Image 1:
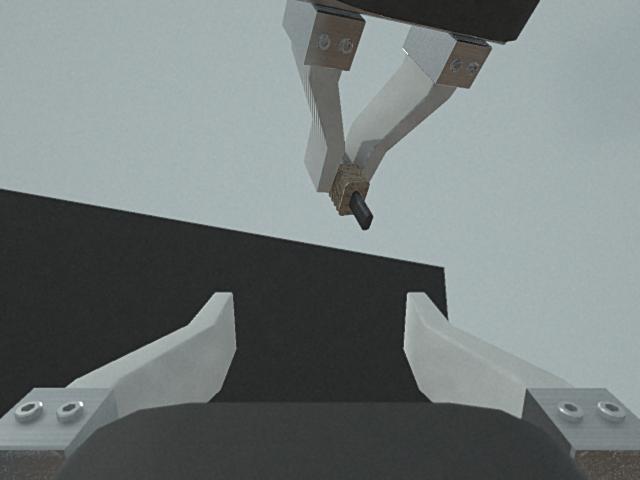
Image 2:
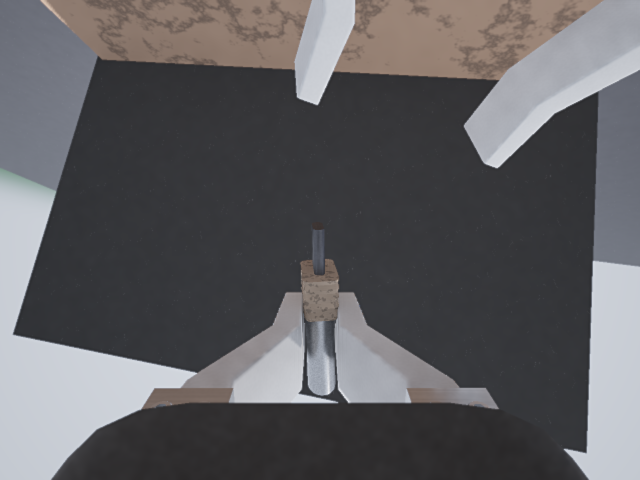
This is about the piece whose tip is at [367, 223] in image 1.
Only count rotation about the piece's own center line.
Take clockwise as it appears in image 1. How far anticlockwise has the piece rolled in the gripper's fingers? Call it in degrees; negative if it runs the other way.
5
